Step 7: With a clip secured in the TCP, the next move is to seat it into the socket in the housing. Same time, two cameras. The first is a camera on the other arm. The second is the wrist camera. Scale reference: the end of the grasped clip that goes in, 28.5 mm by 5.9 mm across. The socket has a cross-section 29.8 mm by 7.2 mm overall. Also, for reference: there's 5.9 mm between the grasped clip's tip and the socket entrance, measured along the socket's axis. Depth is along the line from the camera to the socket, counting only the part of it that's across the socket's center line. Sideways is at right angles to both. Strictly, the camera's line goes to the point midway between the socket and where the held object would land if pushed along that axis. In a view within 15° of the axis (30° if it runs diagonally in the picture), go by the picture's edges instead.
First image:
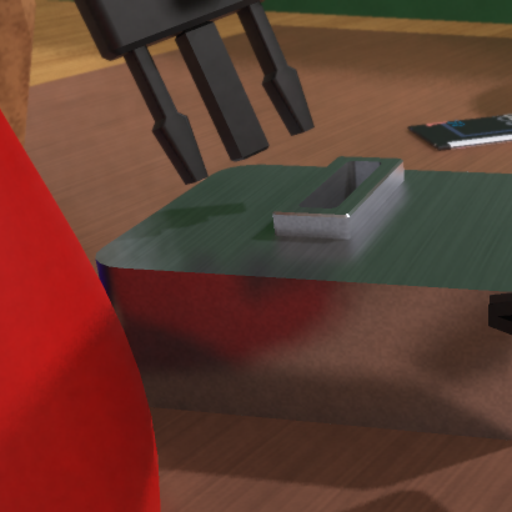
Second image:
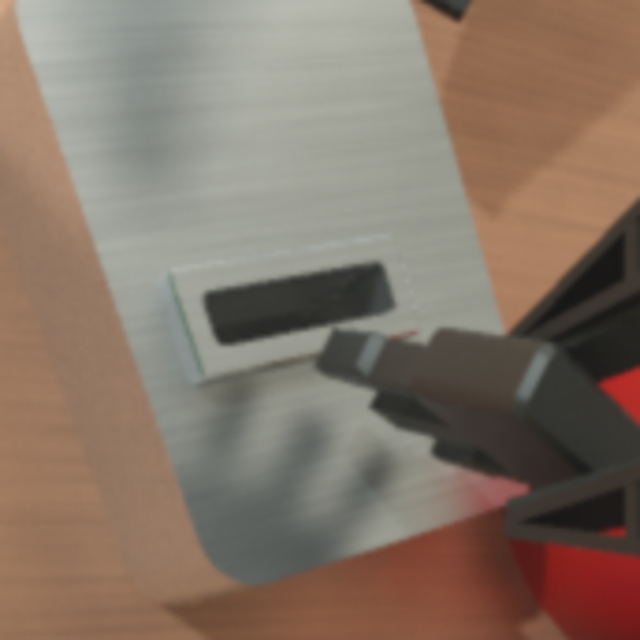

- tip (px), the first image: [251, 155]
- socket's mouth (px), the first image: [342, 183]
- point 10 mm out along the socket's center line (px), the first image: [338, 129]
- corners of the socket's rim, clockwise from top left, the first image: [296, 207], [348, 160], [383, 161], [335, 208]
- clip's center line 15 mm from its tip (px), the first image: [214, 75]
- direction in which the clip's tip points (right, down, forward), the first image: [0.37, 0.87, 0.33]
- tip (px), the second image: [390, 398]
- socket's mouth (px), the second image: [303, 302]
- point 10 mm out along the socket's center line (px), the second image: [341, 278]
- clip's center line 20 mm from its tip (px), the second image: [485, 420]
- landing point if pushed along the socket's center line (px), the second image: [367, 408]
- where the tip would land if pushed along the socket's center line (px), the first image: [254, 187]
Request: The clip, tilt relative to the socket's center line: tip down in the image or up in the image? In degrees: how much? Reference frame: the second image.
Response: 20.2° up
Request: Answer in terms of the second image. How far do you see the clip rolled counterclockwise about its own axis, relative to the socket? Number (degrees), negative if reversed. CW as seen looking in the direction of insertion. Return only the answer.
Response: -40.6
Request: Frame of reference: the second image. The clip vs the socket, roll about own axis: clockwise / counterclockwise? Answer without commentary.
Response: clockwise
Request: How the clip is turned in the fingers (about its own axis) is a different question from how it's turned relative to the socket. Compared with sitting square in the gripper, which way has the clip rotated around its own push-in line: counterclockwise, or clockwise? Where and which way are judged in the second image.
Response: It has rotated clockwise, by 18.0 degrees.
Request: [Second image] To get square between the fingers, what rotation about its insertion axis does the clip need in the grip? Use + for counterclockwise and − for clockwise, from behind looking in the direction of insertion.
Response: 18.0°
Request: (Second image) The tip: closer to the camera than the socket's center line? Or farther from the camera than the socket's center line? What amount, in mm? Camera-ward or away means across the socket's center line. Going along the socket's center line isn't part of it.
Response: 1 mm farther
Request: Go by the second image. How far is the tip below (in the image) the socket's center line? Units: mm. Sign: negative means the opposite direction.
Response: 16
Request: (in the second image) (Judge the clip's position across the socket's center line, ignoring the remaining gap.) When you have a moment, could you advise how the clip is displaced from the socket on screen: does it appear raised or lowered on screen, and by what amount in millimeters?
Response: Lowered, 16 mm
